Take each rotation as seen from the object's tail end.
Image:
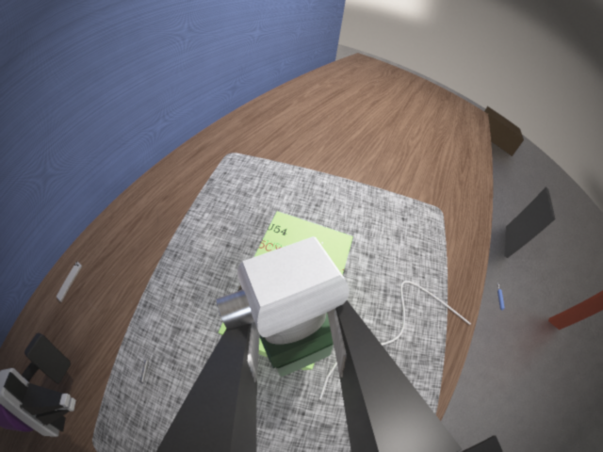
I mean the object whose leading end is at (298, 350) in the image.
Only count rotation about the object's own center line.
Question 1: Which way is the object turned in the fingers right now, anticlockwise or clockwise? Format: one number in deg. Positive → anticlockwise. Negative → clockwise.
21.0
